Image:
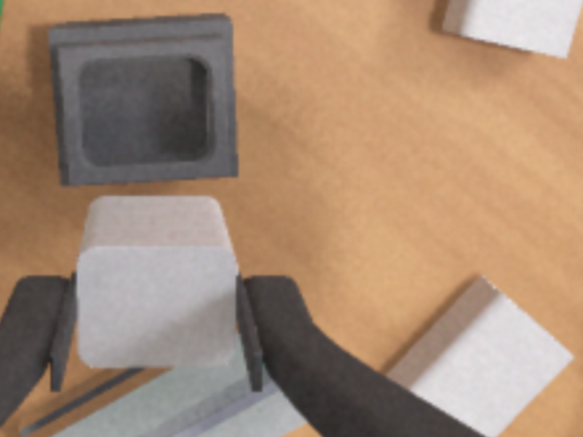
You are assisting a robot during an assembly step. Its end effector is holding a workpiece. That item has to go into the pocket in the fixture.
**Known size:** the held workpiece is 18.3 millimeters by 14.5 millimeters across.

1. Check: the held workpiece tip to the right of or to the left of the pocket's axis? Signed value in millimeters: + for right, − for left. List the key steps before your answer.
Tip at [154, 247], pocket at [144, 113]
Gap along the axis ≈ 13.2 mm
Pushed straight in, it lands at [154, 226]
Its miss has a component of 9.7 px right
Scale that way ≈ 6.73 px/mm
Offset = 9.7 / 6.73 = 1.4 mm
Final answer: 1.4
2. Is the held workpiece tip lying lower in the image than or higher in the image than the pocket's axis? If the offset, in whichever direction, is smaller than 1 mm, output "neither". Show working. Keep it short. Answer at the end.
Tip at [154, 247], pocket at [144, 113]
Gap along the axis ≈ 13.2 mm
Pushed straight in, it lands at [154, 226]
Its miss has a component of 112.3 px toward the bottom of the picture
Scale that way ≈ 6.63 px/mm
Offset = 112.3 / 6.63 = 16.9 mm
Final answer: Lower
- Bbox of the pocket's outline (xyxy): [76, 57, 211, 168]
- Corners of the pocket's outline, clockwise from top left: [76, 65], [206, 57], [211, 161], [83, 168]
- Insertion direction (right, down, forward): [0.00, -0.25, 0.97]
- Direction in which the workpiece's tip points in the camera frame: [-0.01, -0.25, 0.97]
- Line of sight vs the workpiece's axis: 14°
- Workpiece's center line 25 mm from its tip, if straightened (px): [155, 297]
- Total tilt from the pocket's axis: 0°
